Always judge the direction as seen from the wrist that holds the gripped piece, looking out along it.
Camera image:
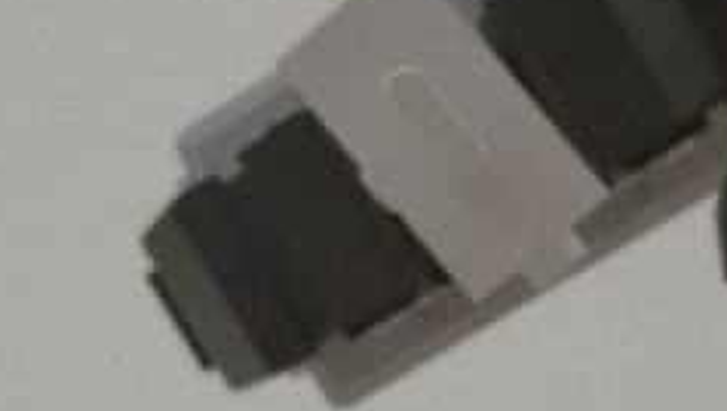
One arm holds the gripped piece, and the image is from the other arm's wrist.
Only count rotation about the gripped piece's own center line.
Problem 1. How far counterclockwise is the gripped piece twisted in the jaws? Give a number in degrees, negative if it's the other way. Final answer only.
-9

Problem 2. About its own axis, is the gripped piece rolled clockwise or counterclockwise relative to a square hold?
Clockwise
